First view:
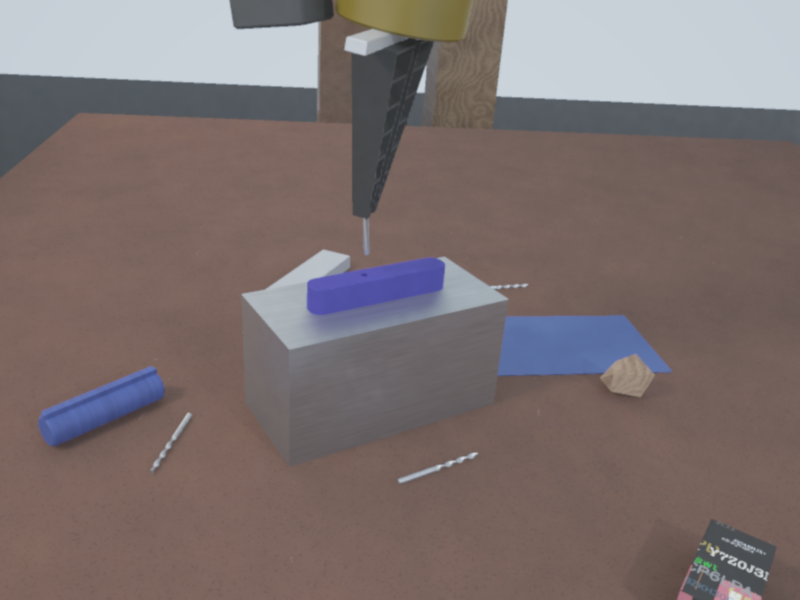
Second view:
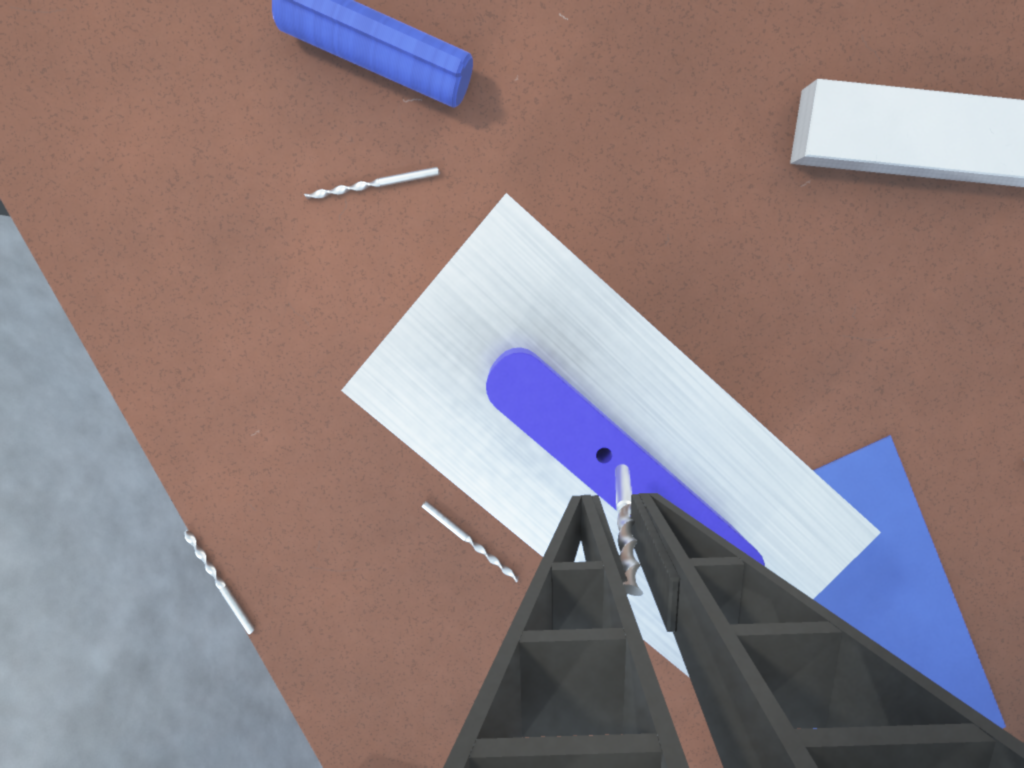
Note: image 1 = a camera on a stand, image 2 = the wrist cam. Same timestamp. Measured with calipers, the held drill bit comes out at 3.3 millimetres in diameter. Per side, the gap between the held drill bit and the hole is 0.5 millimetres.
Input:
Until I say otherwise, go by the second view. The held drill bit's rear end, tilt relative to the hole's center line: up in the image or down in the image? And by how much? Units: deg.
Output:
0 degrees

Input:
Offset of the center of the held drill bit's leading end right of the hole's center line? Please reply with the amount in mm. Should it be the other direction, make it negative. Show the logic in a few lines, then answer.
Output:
Leading end at (622, 470), hole at (604, 455)
Gap along the axis ≈ 12.7 mm
Pushed straight in, it lands at (611, 455)
Its miss has a component of 7.8 px right
Scale that way ≈ 3.88 px/mm
Offset = 7.8 / 3.88 = 2.0 mm
Final answer: 2.0

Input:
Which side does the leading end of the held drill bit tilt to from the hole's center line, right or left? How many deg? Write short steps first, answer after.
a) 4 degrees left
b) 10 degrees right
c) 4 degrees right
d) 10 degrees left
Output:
Leading end at (622, 470)
50 mm back along its center line: (630, 574)
If it were straight, that would be at (694, 576)
The difference has a component of 62.2 px left
At about 6.94 px/mm, that's 62.2 / 6.94 = 9.0 mm
Its rear end leans asin(9.0 / 50) = 10° that way, so its leading end points right
Final answer: b

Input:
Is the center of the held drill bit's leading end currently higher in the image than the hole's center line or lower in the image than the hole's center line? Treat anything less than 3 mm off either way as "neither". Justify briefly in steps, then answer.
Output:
Leading end at (622, 470), hole at (604, 455)
Gap along the axis ≈ 12.7 mm
Pushed straight in, it lands at (611, 455)
Its miss has a component of 0.2 px down in the image
Scale that way ≈ 3.77 px/mm
Offset = 0.2 / 3.77 = 0.1 mm
Final answer: neither
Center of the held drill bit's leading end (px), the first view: (366, 253)
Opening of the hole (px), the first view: (364, 274)
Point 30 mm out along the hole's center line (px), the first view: (366, 227)
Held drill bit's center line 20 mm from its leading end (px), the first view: (366, 224)
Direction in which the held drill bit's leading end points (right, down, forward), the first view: [-0.01, 0.80, 0.59]
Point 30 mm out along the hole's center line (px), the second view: (629, 496)
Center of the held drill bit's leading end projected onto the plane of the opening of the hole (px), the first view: (365, 273)

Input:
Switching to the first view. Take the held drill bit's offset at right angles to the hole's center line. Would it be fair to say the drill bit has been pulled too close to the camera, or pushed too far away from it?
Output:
pushed

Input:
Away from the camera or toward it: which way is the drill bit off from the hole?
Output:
away
